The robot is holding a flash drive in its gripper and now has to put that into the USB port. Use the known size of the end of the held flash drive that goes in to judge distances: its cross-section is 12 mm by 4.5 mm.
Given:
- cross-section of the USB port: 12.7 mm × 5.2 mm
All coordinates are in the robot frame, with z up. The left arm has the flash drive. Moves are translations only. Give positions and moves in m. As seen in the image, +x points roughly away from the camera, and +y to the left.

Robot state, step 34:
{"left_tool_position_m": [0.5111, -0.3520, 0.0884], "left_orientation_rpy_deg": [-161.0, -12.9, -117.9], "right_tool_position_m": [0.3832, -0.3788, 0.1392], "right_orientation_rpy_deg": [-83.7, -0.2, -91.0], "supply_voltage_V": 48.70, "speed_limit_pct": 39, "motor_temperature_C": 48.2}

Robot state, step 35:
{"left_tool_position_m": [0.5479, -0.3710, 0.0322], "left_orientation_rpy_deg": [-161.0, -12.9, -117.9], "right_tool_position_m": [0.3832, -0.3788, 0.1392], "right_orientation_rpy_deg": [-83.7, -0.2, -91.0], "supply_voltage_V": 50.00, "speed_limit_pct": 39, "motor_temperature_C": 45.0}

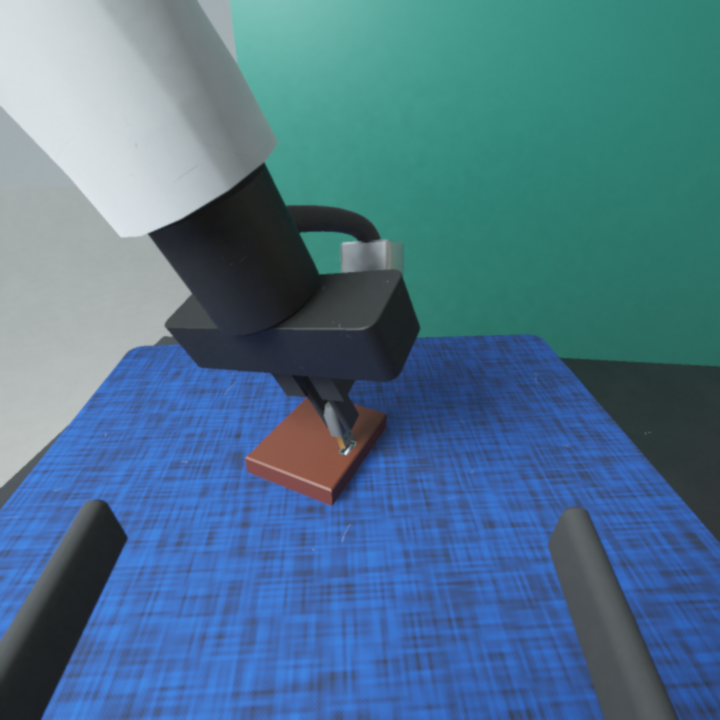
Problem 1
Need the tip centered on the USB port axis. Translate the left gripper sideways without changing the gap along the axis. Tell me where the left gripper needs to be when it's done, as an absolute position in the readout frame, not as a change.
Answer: [0.5465, -0.3714, 0.0322]
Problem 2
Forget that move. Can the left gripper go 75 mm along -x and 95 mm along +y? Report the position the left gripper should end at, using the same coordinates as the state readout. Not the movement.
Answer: [0.4729, -0.2760, 0.0322]
